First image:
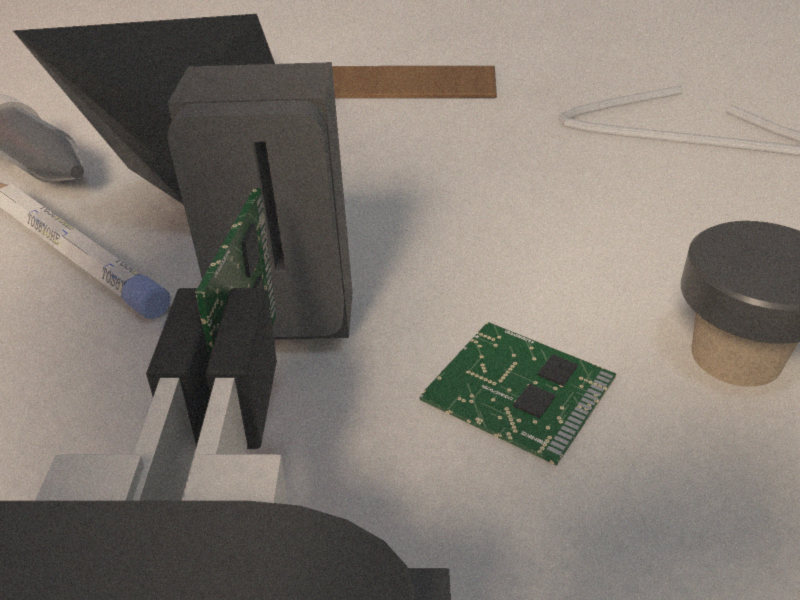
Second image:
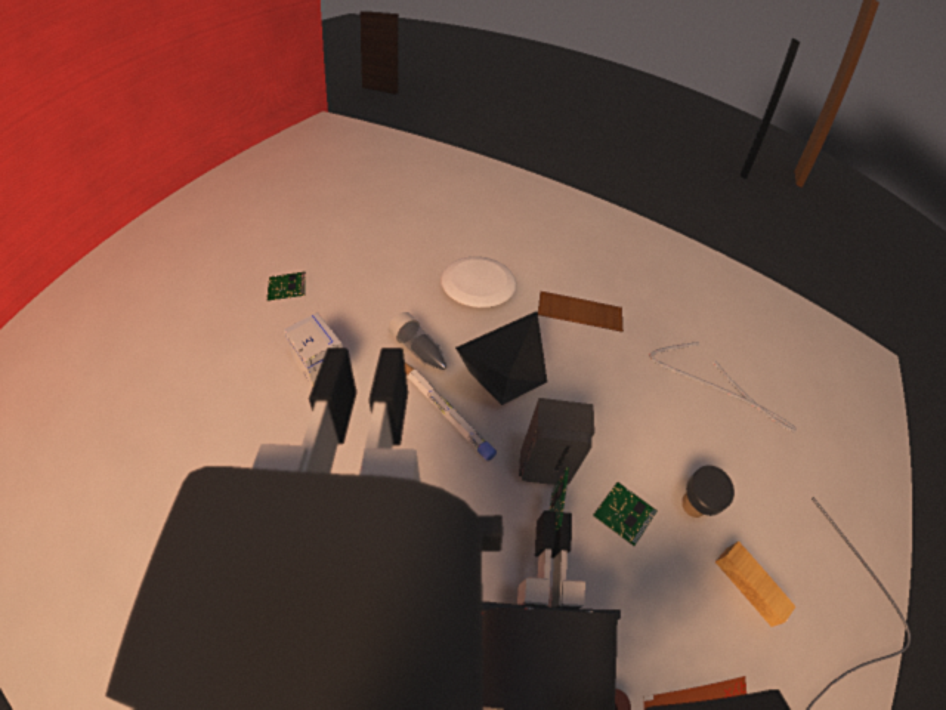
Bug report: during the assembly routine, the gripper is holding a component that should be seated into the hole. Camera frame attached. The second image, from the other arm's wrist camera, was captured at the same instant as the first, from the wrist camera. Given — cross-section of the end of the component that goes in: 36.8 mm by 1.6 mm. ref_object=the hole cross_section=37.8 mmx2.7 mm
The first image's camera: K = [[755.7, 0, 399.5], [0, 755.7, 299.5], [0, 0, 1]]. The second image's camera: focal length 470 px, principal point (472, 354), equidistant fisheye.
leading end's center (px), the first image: (266, 255)
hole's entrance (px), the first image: (270, 210)
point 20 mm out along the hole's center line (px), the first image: (259, 256)
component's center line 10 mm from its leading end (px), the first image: (255, 278)
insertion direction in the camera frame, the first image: [0.00, -0.62, 0.78]
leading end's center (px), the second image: (560, 479)
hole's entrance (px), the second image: (561, 459)
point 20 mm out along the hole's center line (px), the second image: (561, 486)
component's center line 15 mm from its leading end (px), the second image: (557, 499)
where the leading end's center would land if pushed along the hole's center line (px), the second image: (560, 462)
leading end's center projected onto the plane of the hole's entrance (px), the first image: (273, 225)
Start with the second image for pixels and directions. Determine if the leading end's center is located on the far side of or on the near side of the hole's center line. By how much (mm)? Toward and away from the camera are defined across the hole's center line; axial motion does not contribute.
4 mm to the far side
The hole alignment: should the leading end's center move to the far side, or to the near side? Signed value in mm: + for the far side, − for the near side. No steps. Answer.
-4
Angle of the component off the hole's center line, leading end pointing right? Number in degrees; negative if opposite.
+6
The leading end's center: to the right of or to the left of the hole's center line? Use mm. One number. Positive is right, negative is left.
-1
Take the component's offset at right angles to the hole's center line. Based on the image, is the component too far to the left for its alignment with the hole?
Yes
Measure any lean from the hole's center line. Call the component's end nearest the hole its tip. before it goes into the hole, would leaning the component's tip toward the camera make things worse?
no
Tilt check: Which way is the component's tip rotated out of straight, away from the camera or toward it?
The tip is rotated 4° away from the camera.
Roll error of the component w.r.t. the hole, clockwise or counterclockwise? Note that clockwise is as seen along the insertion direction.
clockwise
